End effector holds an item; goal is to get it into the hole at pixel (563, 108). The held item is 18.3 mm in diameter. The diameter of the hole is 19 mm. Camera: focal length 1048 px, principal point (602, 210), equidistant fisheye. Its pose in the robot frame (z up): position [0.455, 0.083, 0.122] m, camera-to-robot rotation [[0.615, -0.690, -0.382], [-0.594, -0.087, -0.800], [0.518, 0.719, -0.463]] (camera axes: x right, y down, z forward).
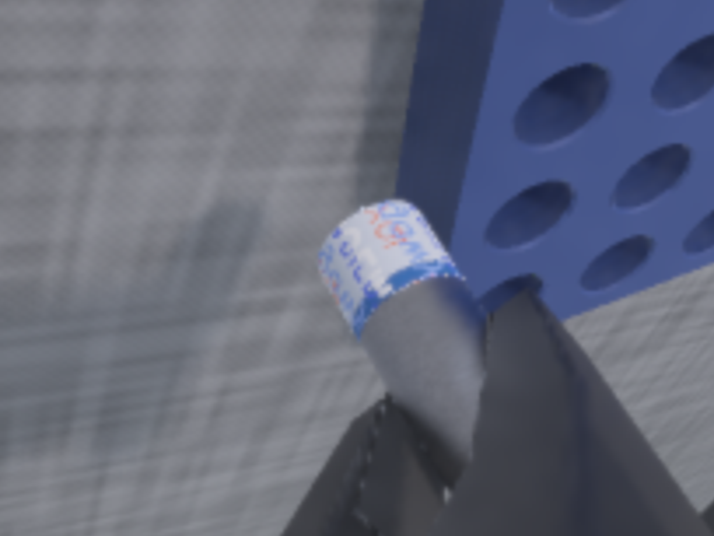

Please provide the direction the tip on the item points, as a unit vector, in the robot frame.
[-0.03, 0.02, -1.00]
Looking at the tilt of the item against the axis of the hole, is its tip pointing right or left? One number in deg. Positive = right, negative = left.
-2
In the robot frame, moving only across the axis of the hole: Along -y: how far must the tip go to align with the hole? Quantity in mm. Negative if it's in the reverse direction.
30.4
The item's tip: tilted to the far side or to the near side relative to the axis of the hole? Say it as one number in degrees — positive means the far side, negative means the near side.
0
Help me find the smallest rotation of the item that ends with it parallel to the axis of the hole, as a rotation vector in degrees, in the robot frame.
[-1, -2, 0]
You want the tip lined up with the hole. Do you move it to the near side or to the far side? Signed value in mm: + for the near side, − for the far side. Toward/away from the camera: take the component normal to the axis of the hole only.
-12.3
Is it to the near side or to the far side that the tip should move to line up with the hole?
far side
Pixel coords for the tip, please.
(369, 242)
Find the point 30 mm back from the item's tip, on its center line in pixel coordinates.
(462, 391)
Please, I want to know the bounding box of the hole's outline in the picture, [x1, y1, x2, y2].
[515, 66, 610, 148]
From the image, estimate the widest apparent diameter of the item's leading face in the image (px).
116 px
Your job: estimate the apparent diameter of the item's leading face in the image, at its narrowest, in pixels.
64 px
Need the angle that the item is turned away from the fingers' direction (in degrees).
50°
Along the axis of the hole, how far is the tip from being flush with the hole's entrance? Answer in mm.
9.2 mm
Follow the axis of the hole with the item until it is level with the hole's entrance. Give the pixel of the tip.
(346, 200)
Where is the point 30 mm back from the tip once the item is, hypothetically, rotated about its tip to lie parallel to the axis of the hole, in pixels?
(456, 396)
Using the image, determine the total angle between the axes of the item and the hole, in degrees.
2°
